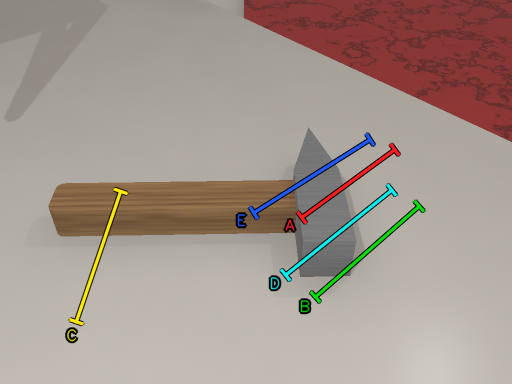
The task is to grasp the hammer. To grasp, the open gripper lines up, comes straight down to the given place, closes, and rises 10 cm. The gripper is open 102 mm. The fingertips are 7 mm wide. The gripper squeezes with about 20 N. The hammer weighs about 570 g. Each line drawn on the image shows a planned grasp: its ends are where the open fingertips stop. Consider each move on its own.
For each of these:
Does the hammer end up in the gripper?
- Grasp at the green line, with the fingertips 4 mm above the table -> No
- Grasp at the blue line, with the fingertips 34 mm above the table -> No
